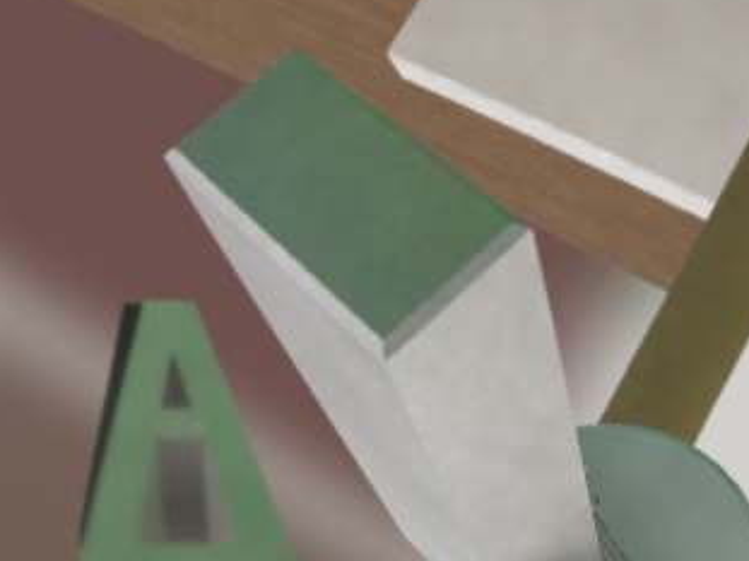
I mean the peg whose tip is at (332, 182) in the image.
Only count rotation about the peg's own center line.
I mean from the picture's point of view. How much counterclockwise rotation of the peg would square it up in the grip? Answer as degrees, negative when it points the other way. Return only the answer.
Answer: -13.5
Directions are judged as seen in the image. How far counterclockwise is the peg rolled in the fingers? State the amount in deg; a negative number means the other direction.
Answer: 13.5
